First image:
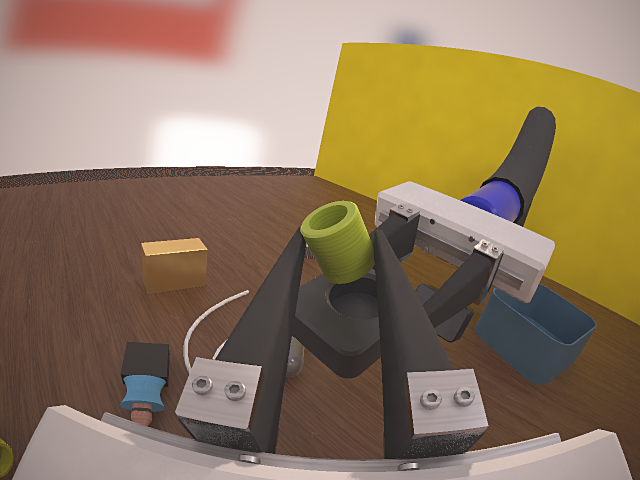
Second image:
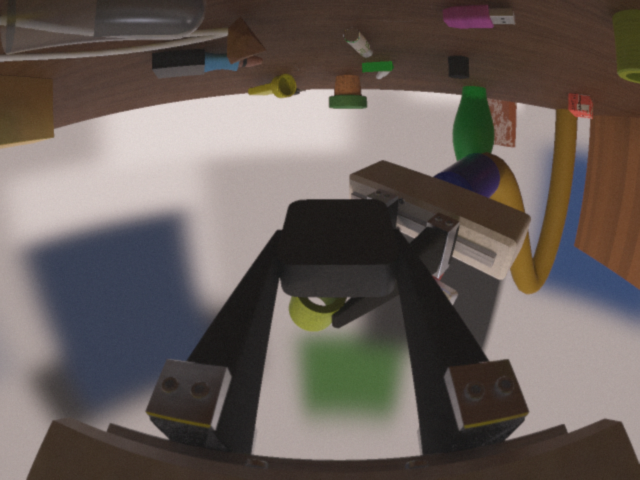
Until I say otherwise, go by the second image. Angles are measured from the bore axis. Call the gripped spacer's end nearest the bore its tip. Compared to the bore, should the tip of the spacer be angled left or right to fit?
Left.
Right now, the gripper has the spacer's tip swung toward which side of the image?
Right
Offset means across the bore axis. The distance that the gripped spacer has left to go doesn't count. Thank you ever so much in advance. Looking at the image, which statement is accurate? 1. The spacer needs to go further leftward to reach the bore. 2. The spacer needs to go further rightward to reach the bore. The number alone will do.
2
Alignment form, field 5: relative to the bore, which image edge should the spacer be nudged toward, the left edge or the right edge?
Right edge
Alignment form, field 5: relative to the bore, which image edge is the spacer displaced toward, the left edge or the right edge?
Left edge
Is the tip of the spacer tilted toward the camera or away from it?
toward
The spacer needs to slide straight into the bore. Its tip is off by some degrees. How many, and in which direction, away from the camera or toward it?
18 degrees, toward the camera.
